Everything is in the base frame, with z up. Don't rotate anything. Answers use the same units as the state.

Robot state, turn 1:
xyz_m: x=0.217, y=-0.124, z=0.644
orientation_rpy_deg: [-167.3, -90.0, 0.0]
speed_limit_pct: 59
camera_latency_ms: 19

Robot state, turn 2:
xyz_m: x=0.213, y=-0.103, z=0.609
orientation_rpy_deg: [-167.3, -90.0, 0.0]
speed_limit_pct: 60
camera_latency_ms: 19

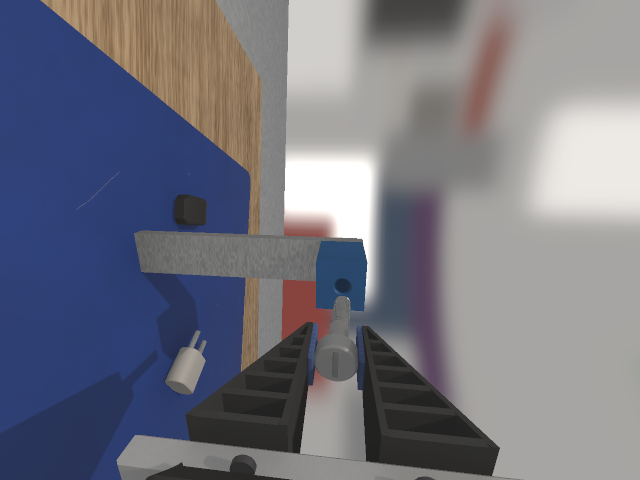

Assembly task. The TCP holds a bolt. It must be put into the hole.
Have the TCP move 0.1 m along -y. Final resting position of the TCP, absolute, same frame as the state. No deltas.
x=0.213, y=-0.203, z=0.609
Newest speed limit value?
60%
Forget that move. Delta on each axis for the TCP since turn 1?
x=-0.004, y=0.021, z=-0.035
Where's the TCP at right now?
x=0.213, y=-0.103, z=0.609
